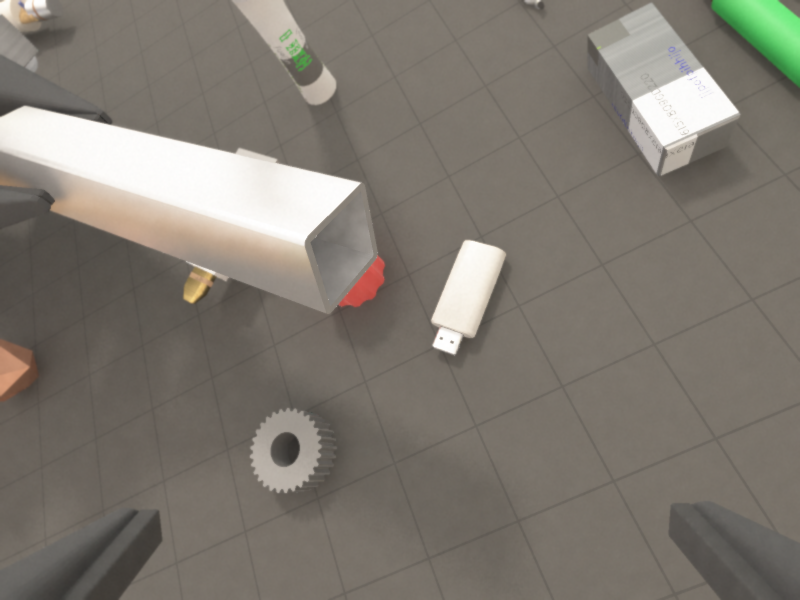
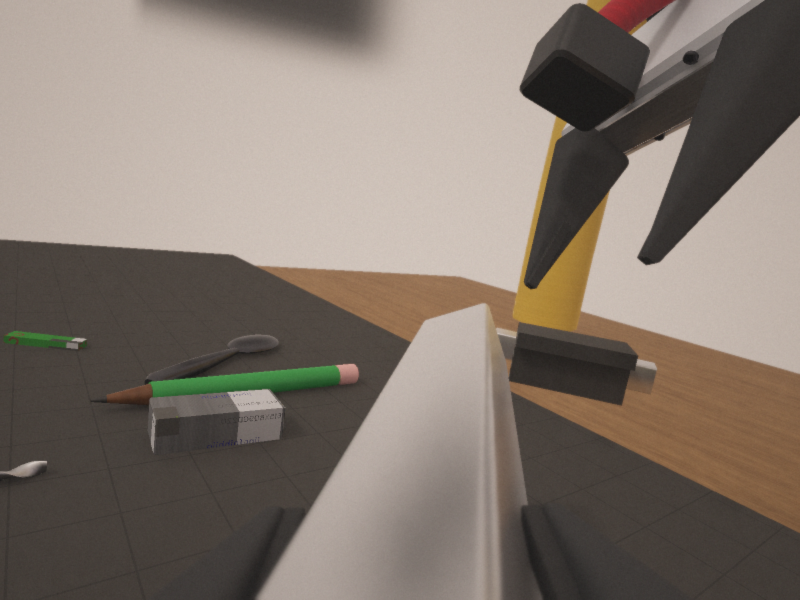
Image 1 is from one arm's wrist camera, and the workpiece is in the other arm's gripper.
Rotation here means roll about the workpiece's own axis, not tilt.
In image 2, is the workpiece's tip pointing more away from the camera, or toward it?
away
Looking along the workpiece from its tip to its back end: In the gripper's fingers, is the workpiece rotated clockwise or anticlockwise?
clockwise
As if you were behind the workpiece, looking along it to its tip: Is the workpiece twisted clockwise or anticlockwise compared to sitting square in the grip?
anticlockwise
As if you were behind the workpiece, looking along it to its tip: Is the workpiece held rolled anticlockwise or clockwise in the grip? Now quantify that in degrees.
anticlockwise, 17°
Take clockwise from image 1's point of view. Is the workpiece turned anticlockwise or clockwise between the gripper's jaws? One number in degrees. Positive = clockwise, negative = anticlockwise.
+17
